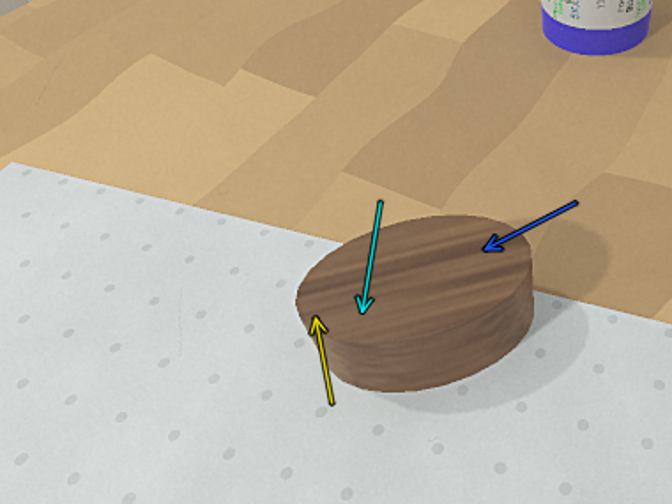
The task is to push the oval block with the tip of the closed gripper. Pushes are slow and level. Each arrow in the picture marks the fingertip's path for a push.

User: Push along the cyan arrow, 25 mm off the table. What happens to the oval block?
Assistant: It slides, and turns counterclockwise by about 45° (seen from above).
